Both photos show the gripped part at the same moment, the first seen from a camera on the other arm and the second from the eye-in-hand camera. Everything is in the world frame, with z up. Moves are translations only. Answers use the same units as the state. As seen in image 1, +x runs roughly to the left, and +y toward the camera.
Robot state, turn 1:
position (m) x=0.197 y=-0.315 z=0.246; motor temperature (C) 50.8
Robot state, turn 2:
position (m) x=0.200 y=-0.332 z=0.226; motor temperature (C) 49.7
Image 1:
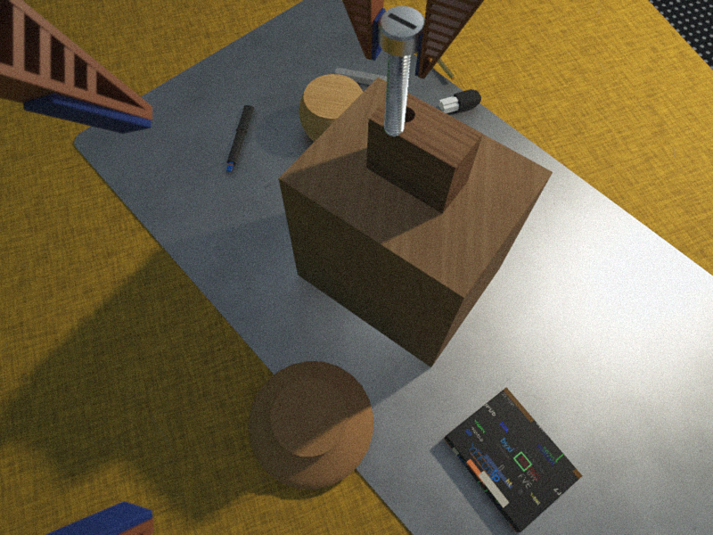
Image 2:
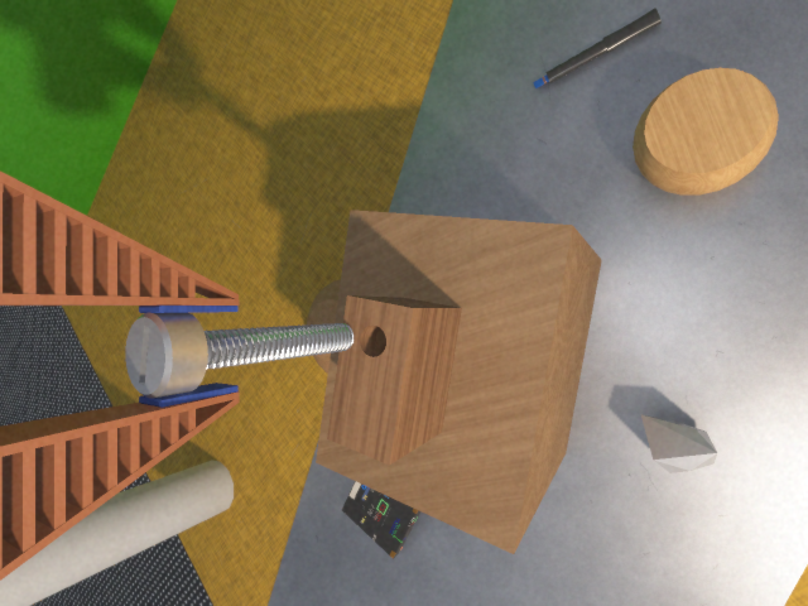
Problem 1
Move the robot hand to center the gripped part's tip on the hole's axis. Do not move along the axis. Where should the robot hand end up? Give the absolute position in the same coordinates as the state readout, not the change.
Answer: x=0.195 y=-0.343 z=0.226
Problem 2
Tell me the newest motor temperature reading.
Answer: 49.7 C
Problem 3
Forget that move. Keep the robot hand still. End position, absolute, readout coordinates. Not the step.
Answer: x=0.200 y=-0.332 z=0.226
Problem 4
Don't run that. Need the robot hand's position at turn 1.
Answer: x=0.197 y=-0.315 z=0.246
